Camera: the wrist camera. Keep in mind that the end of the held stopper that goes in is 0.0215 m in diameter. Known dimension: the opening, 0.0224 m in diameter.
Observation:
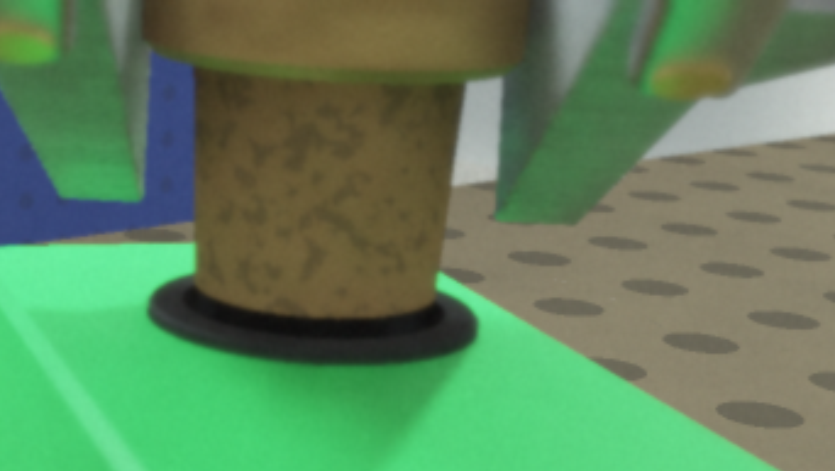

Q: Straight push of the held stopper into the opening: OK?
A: Yes. It's lined up and straight, so push it straight in.

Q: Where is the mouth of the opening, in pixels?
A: (313, 303)

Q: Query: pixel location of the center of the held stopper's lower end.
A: (314, 285)

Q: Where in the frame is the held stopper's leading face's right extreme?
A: (435, 293)

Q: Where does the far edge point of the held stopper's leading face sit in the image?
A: (316, 258)

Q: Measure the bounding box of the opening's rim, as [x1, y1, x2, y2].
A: [182, 271, 445, 339]

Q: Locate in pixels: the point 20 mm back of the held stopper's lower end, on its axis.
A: (333, 30)

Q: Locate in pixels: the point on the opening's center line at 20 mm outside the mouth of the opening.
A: (332, 51)

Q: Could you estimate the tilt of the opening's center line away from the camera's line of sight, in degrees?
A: 76.0°

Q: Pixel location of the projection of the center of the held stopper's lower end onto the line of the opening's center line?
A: (314, 285)

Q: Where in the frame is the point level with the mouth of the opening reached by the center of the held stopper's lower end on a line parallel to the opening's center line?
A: (313, 303)

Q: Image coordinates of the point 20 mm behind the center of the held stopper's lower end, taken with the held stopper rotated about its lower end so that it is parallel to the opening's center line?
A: (333, 31)
